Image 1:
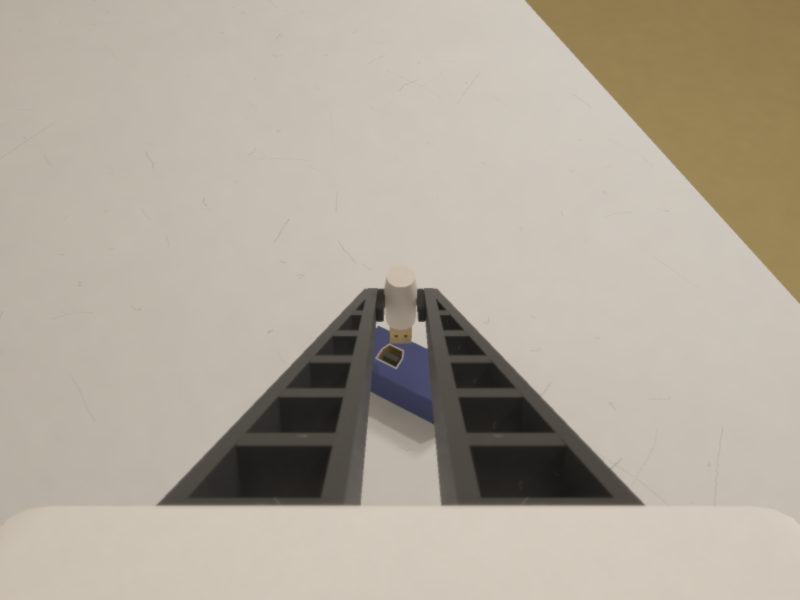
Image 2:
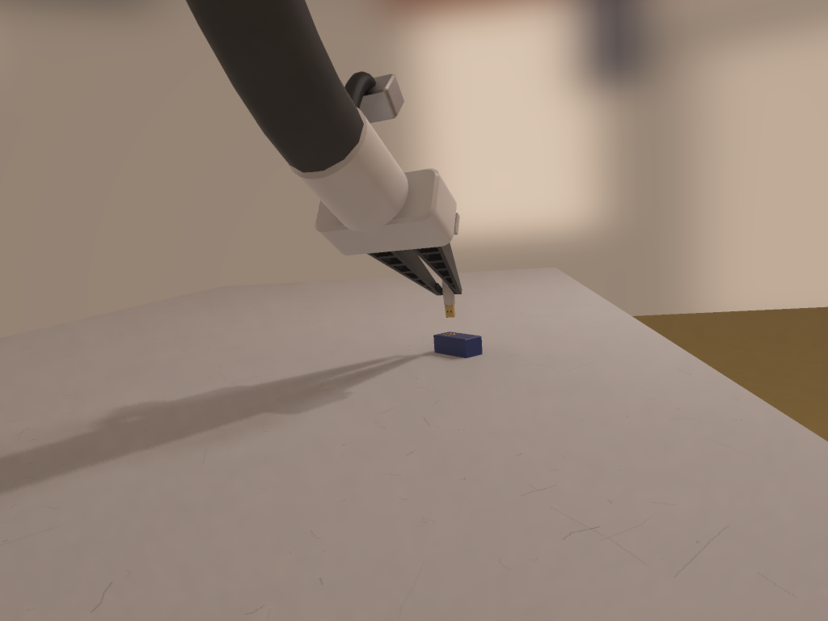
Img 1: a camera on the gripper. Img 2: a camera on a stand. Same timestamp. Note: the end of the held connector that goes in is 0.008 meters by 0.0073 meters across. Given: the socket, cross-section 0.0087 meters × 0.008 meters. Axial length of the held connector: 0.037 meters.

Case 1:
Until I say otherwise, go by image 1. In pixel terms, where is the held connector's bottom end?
(400, 335)
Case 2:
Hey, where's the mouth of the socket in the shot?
(391, 355)
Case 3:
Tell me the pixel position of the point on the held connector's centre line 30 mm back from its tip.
(400, 289)
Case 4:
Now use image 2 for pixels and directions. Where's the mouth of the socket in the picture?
(449, 334)
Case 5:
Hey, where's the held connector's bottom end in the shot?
(451, 316)
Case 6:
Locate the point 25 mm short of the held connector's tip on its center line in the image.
(448, 290)
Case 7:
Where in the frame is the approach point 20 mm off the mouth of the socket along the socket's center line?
(448, 313)
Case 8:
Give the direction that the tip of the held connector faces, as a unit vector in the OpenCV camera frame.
[0.12, 0.98, 0.17]
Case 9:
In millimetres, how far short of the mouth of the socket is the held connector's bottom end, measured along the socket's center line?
18 mm
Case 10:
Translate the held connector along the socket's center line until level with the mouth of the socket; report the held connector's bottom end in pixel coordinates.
(452, 334)
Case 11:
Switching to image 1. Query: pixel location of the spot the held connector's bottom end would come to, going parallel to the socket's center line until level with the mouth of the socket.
(399, 359)
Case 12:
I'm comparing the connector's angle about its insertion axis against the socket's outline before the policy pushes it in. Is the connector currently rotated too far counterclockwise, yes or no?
Yes.
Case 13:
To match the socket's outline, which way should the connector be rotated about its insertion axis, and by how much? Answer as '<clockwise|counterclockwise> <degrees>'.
clockwise 29
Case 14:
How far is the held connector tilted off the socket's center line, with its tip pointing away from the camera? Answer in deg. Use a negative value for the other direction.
3
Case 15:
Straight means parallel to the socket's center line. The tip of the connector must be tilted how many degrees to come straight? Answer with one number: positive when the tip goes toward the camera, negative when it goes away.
+3°
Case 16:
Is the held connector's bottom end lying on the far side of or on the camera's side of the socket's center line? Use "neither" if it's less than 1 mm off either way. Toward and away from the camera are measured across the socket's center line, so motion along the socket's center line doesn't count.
camera's side
